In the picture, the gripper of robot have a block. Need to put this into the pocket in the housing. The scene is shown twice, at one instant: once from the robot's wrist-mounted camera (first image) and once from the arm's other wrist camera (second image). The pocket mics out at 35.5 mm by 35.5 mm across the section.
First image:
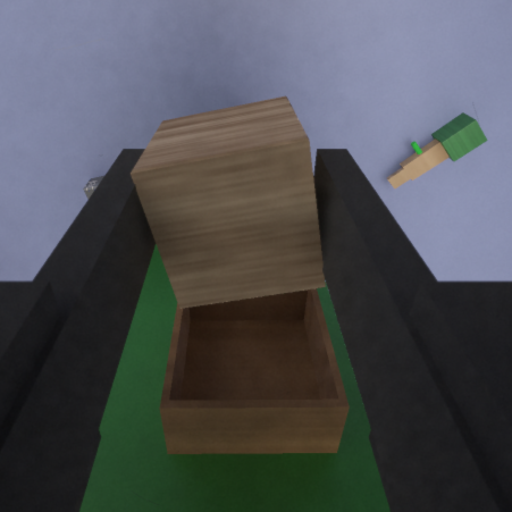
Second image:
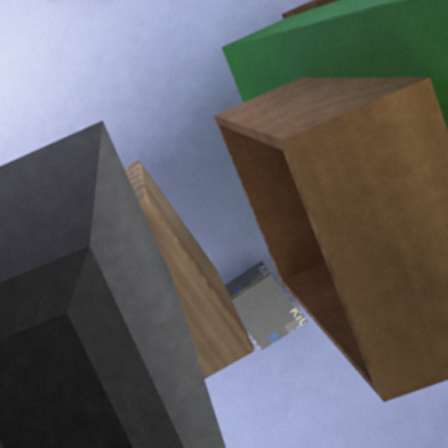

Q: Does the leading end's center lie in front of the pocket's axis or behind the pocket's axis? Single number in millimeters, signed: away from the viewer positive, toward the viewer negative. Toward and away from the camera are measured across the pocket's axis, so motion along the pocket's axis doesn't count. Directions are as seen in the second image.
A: 11
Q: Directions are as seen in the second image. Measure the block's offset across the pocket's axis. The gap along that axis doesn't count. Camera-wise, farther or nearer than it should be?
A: Farther
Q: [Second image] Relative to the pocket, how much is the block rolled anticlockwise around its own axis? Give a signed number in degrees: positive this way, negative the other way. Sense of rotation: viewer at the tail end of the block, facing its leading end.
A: 0
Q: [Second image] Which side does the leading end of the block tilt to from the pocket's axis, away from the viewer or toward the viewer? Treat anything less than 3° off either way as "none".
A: Toward
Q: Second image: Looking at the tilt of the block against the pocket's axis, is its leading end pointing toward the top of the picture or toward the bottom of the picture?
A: Up
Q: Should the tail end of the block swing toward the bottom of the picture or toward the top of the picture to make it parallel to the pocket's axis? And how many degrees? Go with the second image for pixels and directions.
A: Up, 10°
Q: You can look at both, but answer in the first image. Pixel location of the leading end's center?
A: (249, 255)
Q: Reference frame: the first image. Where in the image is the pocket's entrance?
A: (250, 331)
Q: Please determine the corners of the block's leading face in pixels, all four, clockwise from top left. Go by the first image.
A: (194, 231), (302, 212), (325, 288), (180, 309)
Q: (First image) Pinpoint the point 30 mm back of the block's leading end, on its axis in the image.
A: (224, 146)
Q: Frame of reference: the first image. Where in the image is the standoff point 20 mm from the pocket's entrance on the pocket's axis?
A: (252, 269)
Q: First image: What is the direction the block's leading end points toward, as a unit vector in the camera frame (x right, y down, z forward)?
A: [0.20, 0.86, 0.47]
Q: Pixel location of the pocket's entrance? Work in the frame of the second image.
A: (282, 230)
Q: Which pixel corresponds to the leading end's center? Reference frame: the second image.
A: (189, 240)
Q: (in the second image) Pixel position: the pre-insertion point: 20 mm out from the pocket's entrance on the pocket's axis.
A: (170, 275)
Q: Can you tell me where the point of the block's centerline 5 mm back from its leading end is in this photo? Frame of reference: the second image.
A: (167, 254)
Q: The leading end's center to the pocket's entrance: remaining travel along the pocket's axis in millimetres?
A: 15 mm
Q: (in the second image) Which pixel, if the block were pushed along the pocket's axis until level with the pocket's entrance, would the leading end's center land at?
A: (259, 212)
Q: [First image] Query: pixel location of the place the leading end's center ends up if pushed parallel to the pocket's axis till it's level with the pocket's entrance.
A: (248, 296)
